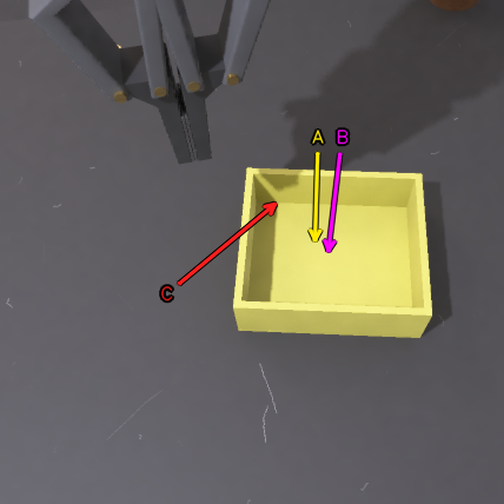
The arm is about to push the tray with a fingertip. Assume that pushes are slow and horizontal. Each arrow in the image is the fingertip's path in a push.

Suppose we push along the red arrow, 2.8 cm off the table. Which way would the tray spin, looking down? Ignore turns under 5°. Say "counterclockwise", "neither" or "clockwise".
clockwise
